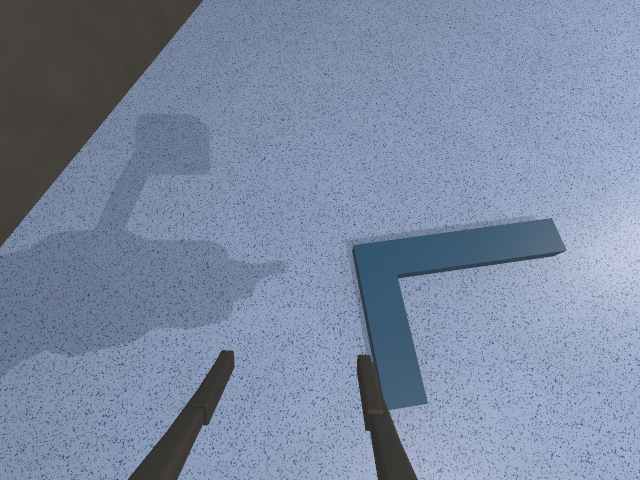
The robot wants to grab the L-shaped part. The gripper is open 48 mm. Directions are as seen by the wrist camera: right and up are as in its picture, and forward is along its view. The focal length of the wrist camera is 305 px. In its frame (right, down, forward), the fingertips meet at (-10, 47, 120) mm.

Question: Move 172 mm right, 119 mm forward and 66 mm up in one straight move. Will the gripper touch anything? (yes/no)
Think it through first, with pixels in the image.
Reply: Path of the gripper's tip: (295, 360) to (527, 215)
Height above the table: 116 mm to 28 mm
Nothing is in the way.
Answer: no

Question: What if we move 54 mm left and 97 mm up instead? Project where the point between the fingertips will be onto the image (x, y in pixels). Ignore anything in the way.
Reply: (158, 114)

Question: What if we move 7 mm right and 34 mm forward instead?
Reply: (313, 333)
